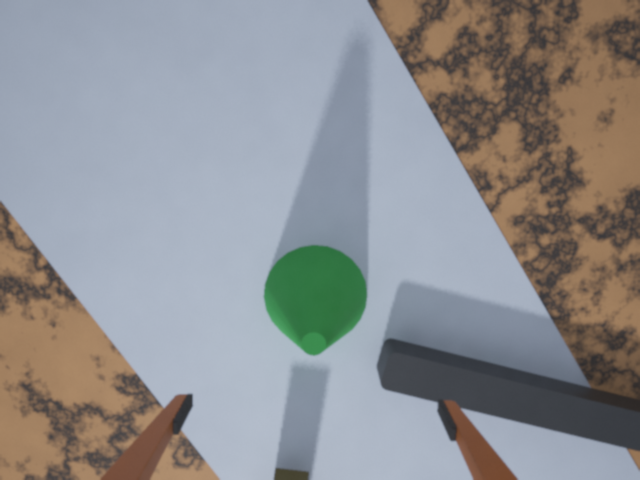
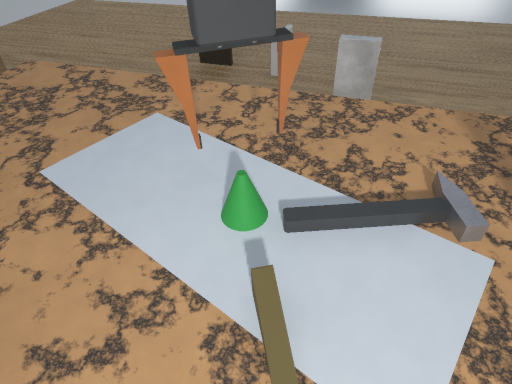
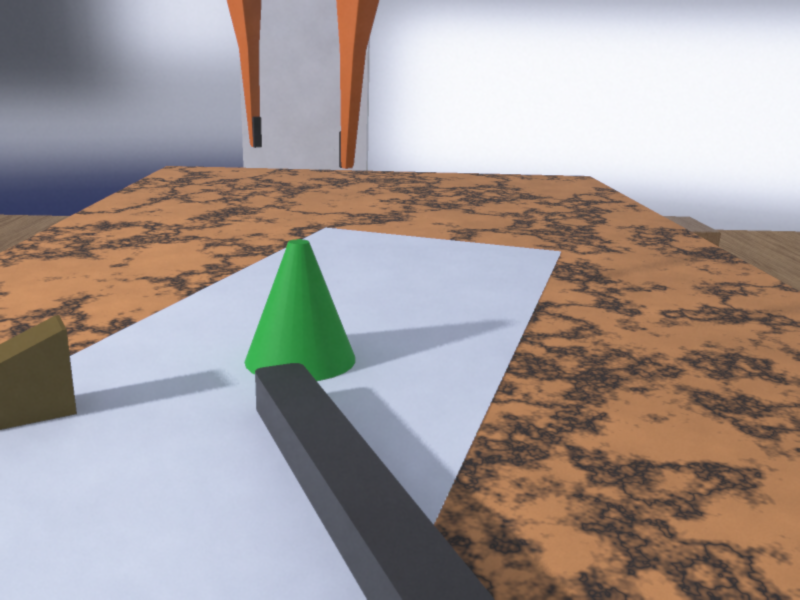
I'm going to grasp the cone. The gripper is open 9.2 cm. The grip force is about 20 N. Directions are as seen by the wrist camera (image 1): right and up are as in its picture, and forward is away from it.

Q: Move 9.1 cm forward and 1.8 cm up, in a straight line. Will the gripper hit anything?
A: No

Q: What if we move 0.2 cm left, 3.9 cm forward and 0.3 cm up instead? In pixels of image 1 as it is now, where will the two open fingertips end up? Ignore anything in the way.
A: (213, 362) and (410, 366)

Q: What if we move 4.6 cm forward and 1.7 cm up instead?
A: (220, 330) and (412, 334)

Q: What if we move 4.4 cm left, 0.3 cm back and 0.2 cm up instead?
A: (70, 396) and (319, 402)

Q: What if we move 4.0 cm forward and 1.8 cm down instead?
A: (217, 407) and (414, 412)

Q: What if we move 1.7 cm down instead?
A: (193, 445) and (437, 451)

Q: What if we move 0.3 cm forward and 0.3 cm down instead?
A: (194, 403) and (434, 409)

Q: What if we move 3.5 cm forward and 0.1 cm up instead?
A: (215, 370) and (417, 374)

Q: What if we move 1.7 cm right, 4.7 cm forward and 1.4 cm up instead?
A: (257, 336) and (447, 340)
